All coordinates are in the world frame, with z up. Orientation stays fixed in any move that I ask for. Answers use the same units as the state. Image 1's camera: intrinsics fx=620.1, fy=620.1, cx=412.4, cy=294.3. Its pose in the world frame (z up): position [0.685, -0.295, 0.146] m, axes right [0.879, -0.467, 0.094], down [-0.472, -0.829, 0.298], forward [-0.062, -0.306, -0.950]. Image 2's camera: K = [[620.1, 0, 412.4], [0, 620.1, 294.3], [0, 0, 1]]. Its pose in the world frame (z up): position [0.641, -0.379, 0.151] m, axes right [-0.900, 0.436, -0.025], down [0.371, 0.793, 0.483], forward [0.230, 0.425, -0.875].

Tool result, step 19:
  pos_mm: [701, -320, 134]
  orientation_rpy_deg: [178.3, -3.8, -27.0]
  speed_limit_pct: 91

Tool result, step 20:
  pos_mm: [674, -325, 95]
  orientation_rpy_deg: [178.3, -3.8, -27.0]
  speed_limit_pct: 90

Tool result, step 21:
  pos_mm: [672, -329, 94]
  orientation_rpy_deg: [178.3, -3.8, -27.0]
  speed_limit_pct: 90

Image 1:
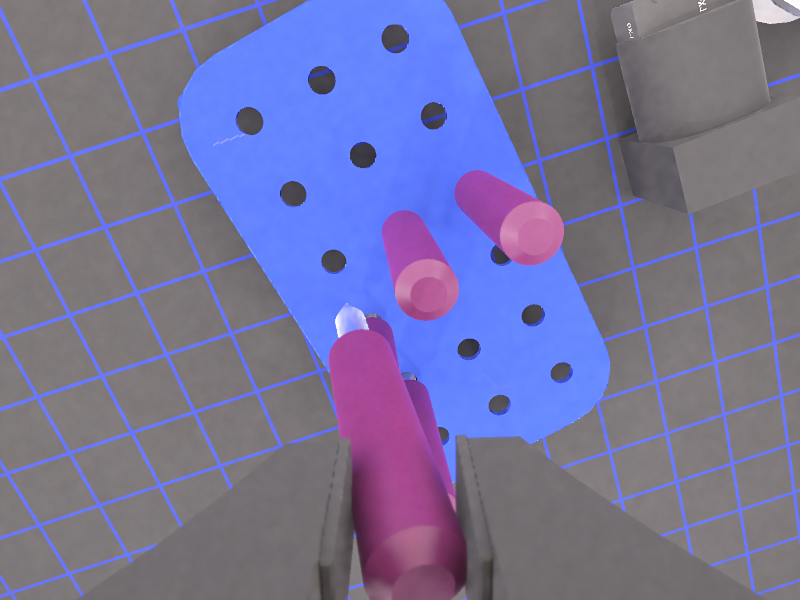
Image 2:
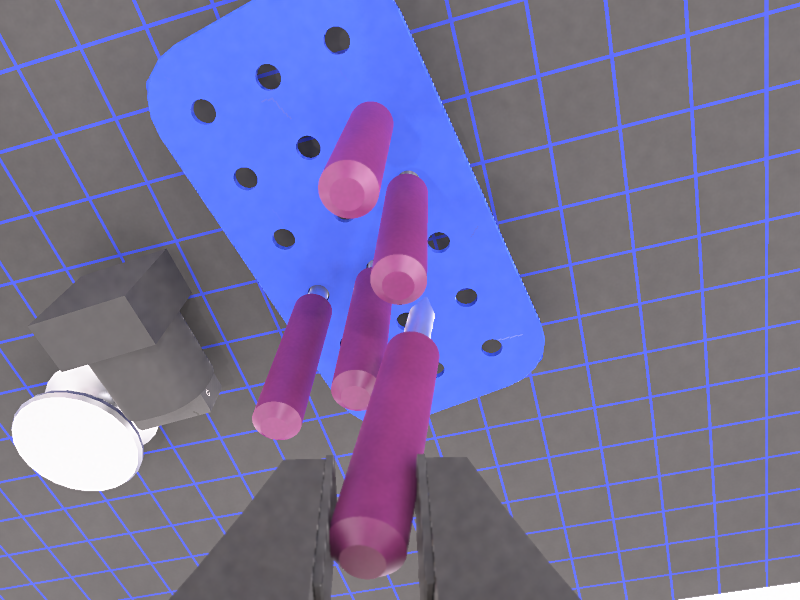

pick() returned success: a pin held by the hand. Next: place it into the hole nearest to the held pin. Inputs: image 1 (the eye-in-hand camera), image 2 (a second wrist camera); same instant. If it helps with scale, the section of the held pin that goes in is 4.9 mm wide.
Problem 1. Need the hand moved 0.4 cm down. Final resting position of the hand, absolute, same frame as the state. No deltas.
[672, -329, 90]
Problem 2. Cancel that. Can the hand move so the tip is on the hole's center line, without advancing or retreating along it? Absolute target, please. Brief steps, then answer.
Now at [672, -329, 94]
Move by [-2, 2, 0]
x: 672 - 2 = 670
y: -329 + 2 = -327
z: 94 + 0 = 94
=> [670, -327, 94]
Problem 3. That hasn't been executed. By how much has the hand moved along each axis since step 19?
[-29, -9, -40]
